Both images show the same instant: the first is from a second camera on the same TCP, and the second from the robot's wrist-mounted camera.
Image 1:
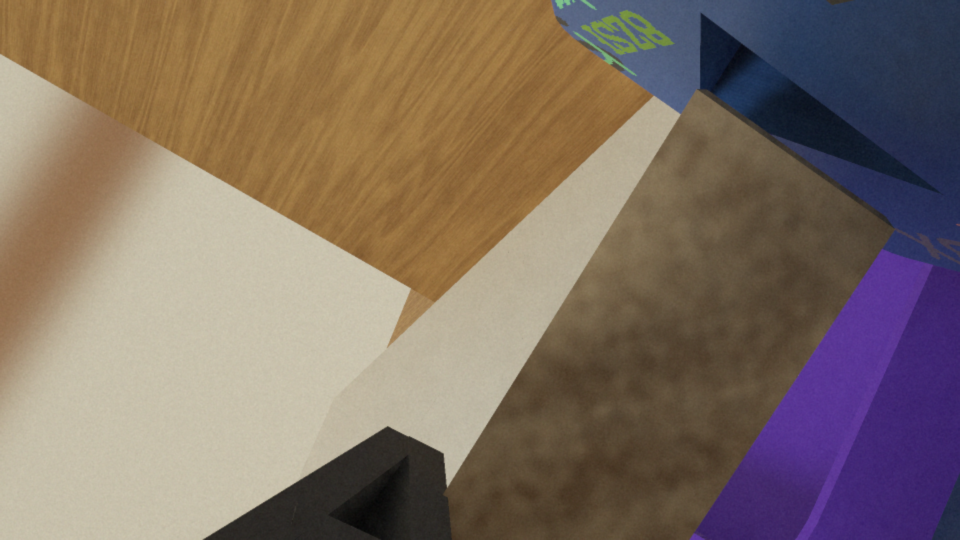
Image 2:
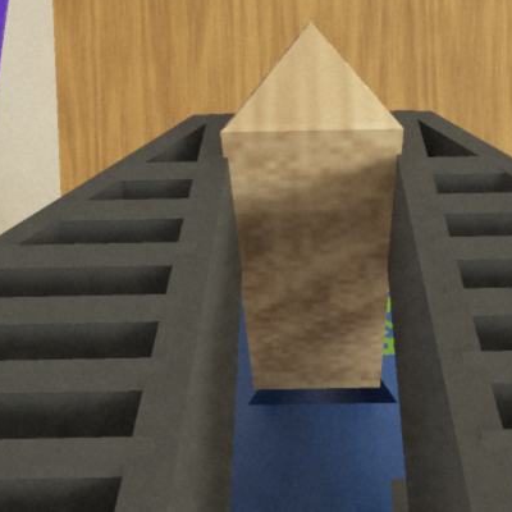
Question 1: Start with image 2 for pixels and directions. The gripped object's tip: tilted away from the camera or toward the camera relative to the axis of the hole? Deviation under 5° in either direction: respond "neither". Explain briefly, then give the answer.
Tip at [316, 357]
50 mm back along its center line: [311, 122]
If it were straight, that would be at [315, 122]
The difference has a component of 0.2 px away from the camera
At about 7.59 px/mm, that's 0.2 / 7.59 = 0.0 mm
Its back end leans asin(0.0 / 50) = 0° that way
Answer: neither
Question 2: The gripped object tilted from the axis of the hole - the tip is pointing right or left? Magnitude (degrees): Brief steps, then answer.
Tip at [316, 357]
50 mm back along its center line: [311, 122]
If it were straight, that would be at [315, 122]
The difference has a component of 3.7 px left
At about 10.01 px/mm, that's 3.7 / 10.01 = 0.4 mm
Its back end leans asin(0.4 / 50) = 0° that way
Answer: 0°
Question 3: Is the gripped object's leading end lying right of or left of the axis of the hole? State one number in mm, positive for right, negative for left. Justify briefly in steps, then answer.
Tip at [316, 357], hole at [321, 364]
Gap along the axis ≈ 3.0 mm
Pushed straight in, it lands at [316, 366]
Its miss has a component of 5.4 px left
Scale that way ≈ 7.05 px/mm
Offset = 5.4 / 7.05 = 0.8 mm
Answer: -0.8
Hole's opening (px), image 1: [776, 108]
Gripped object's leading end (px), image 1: [763, 151]
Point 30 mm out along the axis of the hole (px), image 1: [546, 464]
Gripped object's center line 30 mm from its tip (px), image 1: [536, 506]
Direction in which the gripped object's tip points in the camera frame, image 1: [0.52, -0.85, -0.08]
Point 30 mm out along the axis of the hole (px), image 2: [322, 247]
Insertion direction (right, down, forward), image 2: [0.00, 0.62, 0.78]
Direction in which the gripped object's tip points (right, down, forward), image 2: [0.01, 0.62, 0.78]
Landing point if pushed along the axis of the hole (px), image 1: [787, 114]
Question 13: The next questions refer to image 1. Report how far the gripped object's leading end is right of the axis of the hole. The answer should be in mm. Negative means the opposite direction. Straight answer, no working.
0.9
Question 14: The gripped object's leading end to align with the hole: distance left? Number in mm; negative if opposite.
0.9
